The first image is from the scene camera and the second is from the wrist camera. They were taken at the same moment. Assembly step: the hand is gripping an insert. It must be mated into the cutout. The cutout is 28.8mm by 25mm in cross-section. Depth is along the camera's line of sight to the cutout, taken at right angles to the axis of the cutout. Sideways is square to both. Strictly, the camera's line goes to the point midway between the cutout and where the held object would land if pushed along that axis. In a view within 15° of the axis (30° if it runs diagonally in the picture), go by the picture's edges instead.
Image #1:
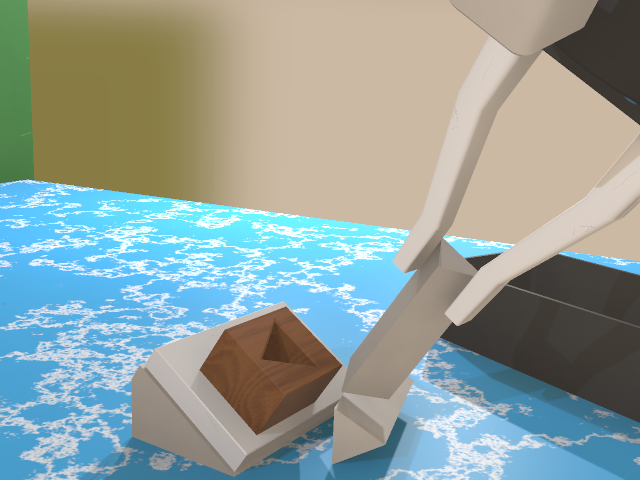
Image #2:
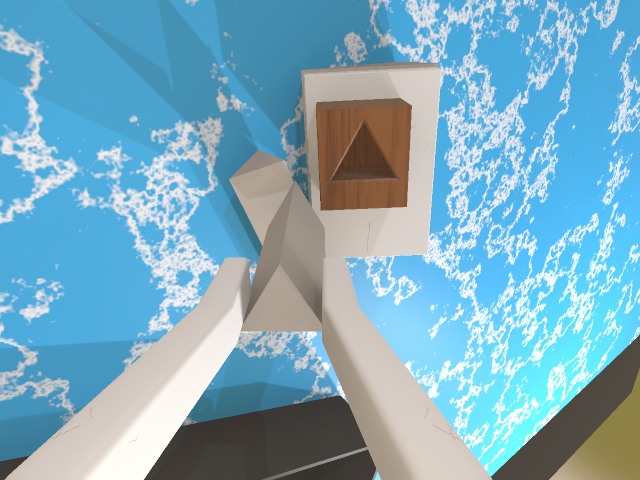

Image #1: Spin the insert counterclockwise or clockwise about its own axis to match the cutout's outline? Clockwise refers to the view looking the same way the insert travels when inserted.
Counterclockwise
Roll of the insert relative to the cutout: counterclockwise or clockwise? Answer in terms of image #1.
Clockwise
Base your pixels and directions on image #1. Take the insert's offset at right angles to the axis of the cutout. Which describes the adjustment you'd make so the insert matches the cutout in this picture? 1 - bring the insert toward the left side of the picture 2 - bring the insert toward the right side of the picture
1
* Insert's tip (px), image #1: (360, 382)
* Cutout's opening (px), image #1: (285, 347)
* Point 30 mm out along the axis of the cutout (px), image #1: (318, 300)
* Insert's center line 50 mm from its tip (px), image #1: (420, 306)
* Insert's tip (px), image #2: (295, 212)
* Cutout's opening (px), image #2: (363, 161)
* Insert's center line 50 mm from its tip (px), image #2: (288, 265)
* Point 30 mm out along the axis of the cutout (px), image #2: (371, 182)
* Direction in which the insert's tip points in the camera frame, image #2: [0.00, -0.43, 0.90]
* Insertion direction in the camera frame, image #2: [0.00, -0.43, 0.90]
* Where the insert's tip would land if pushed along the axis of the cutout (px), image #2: (295, 212)
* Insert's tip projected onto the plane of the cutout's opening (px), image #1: (360, 382)
